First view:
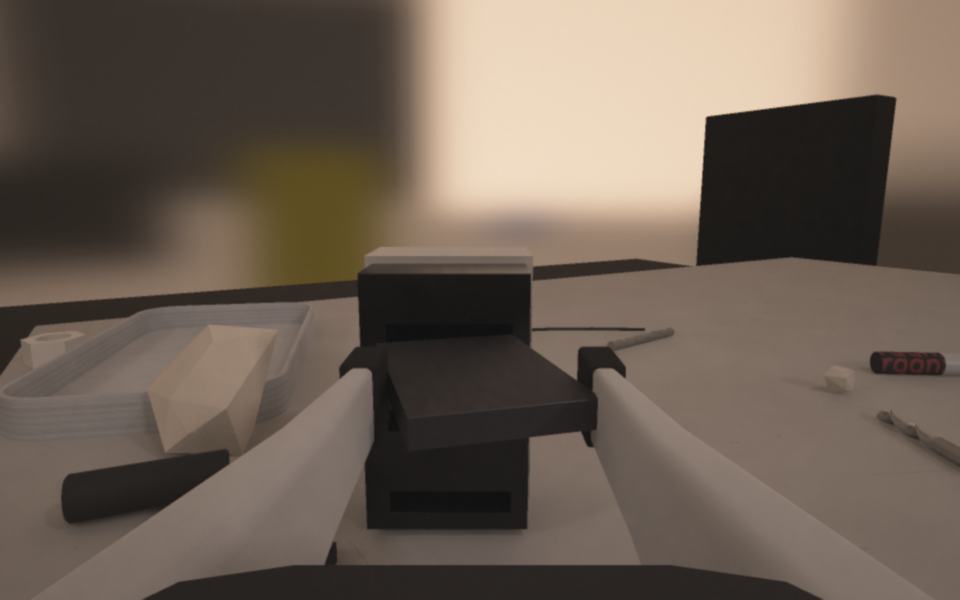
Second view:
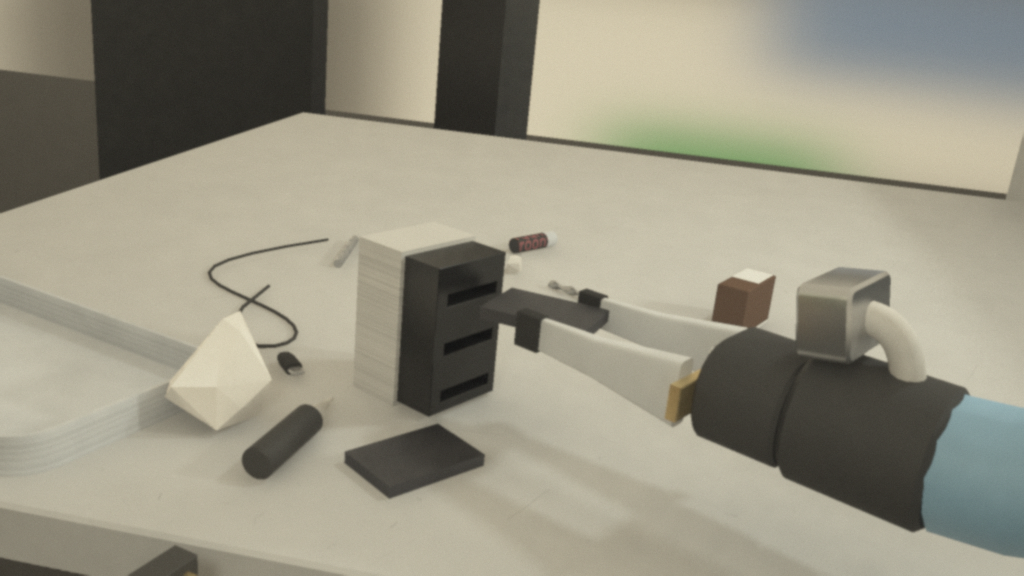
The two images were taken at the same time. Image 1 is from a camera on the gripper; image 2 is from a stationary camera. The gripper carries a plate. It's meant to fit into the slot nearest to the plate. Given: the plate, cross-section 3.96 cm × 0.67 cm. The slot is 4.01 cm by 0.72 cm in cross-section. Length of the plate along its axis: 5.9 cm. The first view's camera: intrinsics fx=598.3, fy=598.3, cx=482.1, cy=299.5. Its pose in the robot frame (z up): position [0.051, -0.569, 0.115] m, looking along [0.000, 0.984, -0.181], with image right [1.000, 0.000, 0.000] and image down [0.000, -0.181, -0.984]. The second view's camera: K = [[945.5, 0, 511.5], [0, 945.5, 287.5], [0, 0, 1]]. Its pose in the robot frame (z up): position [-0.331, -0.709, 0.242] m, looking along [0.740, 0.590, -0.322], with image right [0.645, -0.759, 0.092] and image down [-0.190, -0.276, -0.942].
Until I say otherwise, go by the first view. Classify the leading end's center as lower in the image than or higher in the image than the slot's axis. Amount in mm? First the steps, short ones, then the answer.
Leading end at [446, 349], slot at [448, 336]
Gap along the axis ≈ 16.6 mm
Pushed straight in, it lands at [449, 336]
Its miss has a component of 0.1 px toward the top of the picture
Scale that way ≈ 3.09 px/mm
Offset = 0.1 / 3.09 = 0.0 mm
Answer: 0.0 mm
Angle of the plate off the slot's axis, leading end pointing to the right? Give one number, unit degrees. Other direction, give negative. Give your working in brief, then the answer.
Leading end at [446, 349]
50 mm back along its center line: [496, 409]
If it were straight, that would be at [431, 413]
The difference has a component of 64.8 px to the right
At about 4.83 px/mm, that's 64.8 / 4.83 = 13.4 mm
Its back end leans asin(13.4 / 50) = 16° that way, so its leading end points to the left
Answer: -16
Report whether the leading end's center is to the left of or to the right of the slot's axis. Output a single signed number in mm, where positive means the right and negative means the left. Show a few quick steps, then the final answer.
Leading end at [446, 349], slot at [448, 336]
Gap along the axis ≈ 16.6 mm
Pushed straight in, it lands at [449, 336]
Its miss has a component of 0.6 px to the right
Scale that way ≈ 3.18 px/mm
Offset = 0.6 / 3.18 = 0.2 mm
Answer: 0.2
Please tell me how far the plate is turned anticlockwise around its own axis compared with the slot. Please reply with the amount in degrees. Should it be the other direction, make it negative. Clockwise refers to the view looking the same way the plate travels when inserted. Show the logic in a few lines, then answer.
Across its leading end, its midline runs from [376, 354] to [511, 345]
Matched to the slot, that would run from [376, 354] to [511, 345]
So it's rolled about 0°
Answer: 0
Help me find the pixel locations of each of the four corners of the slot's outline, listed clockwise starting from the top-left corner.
[384, 325], [512, 325], [512, 347], [385, 347]
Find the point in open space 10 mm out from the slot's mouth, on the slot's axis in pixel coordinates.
[446, 344]
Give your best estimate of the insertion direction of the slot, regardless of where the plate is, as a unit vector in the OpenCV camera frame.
[0.00, -0.18, 0.98]
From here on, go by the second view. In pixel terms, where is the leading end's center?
[495, 302]
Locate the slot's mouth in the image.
[472, 293]
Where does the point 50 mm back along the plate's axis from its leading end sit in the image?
[581, 322]
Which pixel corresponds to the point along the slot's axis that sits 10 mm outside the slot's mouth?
[486, 299]
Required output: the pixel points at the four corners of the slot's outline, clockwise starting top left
[448, 294], [497, 281], [496, 293], [447, 307]
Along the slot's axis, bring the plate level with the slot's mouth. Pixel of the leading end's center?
[473, 293]
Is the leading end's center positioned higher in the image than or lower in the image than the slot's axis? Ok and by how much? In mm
higher, 0.1 mm
